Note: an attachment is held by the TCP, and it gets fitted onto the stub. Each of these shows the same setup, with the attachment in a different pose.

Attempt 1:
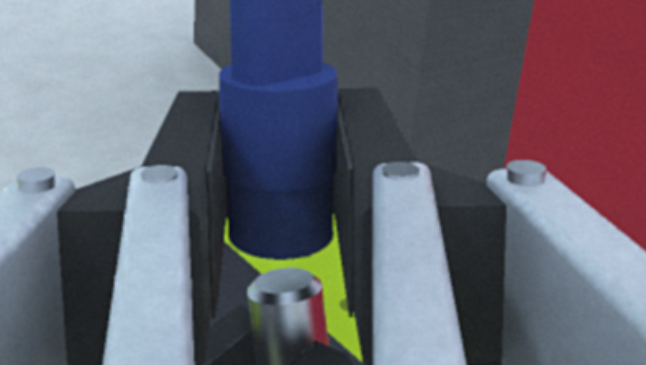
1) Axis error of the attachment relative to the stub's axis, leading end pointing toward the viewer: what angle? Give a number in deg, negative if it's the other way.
-4.9
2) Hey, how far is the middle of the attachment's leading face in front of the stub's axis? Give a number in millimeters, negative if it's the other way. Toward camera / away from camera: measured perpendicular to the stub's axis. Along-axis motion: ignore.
-2

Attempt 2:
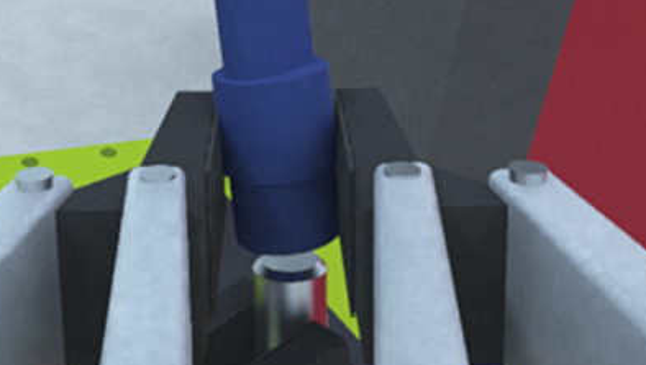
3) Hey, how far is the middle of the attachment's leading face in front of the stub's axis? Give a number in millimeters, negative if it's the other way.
3

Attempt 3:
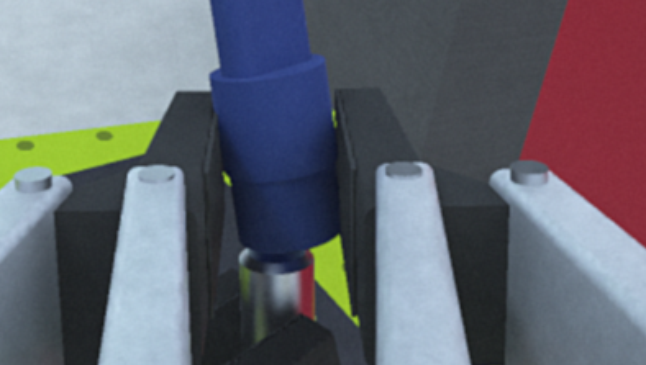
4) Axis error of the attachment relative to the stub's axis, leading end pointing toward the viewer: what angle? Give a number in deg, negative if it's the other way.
2.7

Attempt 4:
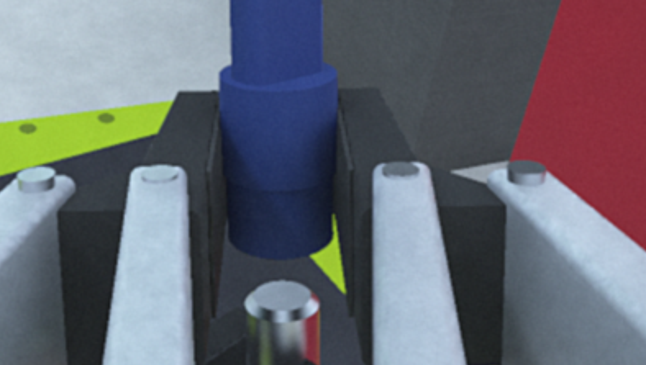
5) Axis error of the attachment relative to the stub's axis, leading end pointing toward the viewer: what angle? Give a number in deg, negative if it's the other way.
0.0
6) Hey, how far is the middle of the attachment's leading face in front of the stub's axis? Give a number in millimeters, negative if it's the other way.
0

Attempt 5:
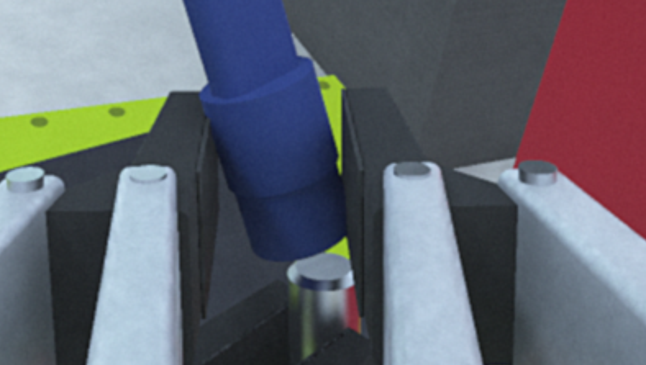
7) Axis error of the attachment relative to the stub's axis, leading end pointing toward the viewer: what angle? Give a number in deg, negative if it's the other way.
-1.8
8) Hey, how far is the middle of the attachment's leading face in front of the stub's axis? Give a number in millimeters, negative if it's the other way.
4

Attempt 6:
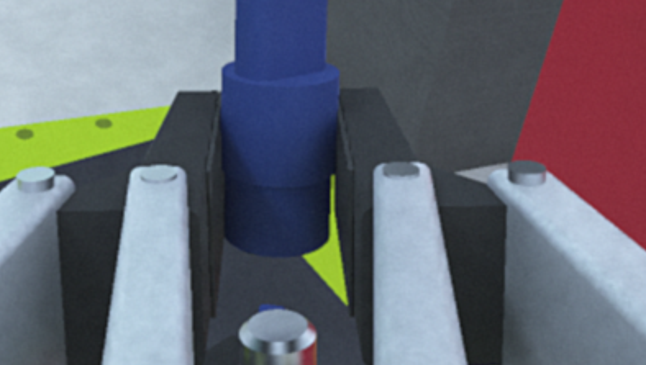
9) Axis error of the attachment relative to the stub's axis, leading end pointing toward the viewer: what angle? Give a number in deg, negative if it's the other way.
1.7
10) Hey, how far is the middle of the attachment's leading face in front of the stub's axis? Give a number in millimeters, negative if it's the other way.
-6
